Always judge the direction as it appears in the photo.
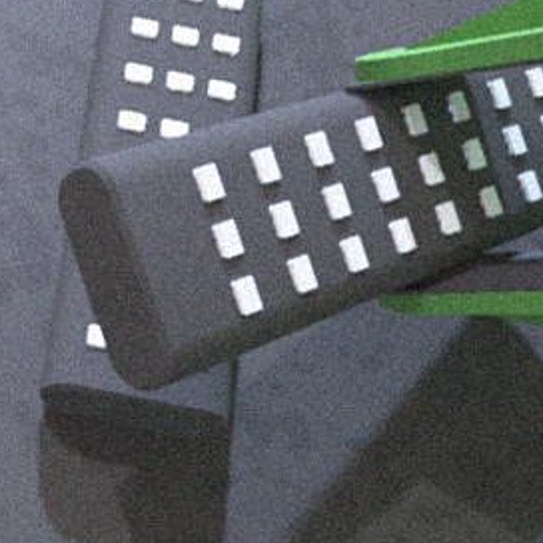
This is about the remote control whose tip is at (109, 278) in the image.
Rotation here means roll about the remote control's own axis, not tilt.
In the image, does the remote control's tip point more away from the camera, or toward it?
toward
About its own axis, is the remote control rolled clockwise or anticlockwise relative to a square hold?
anticlockwise
